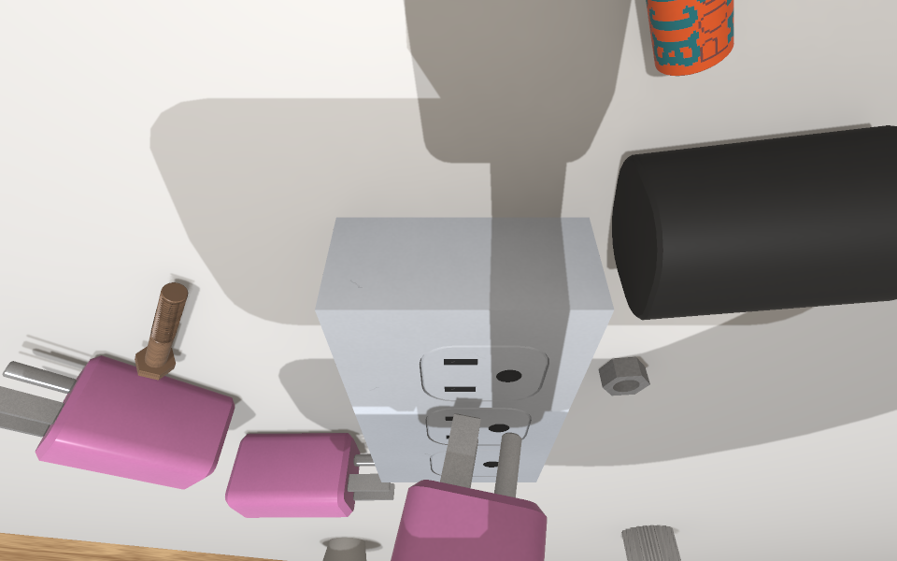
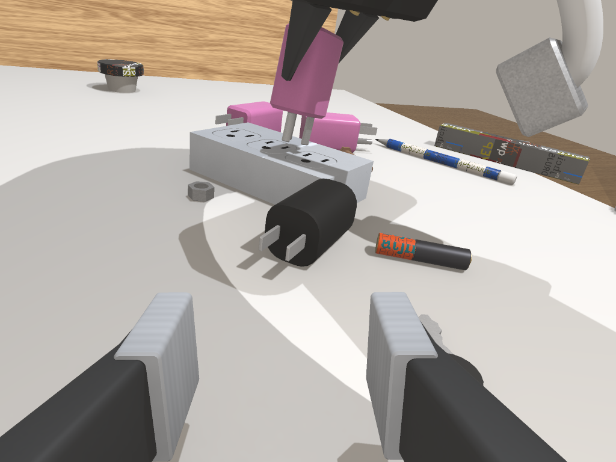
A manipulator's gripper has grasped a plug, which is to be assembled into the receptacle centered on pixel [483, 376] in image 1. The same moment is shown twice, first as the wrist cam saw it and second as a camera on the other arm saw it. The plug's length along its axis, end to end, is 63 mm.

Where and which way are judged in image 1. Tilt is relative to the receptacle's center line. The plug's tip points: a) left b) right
b
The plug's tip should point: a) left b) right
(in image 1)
a
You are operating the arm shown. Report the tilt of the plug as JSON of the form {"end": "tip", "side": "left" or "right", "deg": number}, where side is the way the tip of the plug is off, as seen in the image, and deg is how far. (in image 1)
{"end": "tip", "side": "right", "deg": 11.3}
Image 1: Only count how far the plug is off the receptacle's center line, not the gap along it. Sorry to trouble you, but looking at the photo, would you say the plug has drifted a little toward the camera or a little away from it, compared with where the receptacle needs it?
away
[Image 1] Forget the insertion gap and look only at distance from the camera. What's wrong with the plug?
Too far from the camera.
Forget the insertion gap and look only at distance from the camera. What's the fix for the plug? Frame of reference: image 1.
Move it toward the camera.
